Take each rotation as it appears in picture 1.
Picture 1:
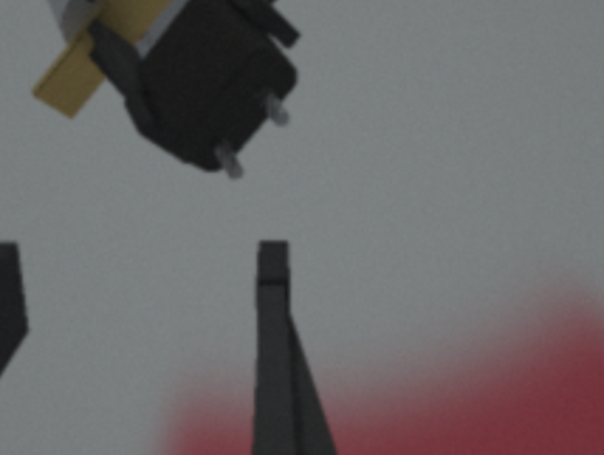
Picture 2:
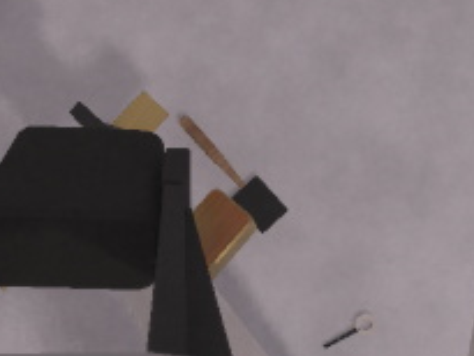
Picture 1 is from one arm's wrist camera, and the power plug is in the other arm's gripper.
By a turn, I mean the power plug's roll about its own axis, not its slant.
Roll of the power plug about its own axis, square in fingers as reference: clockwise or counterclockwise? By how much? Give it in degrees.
4° counterclockwise
